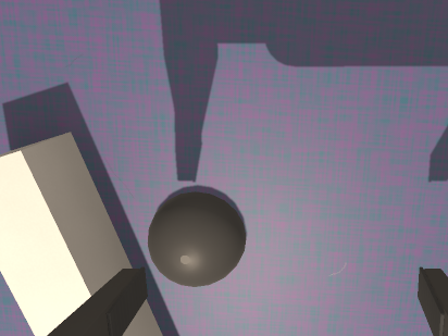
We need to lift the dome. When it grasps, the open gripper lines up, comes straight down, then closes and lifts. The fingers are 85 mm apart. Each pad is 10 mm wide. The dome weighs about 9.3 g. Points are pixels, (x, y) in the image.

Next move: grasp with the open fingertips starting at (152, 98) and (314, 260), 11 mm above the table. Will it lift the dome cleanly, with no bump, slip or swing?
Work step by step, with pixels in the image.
Way in: clear.
Between the pads: nothing. They close 11 mm to the side of it.
Answer: No.
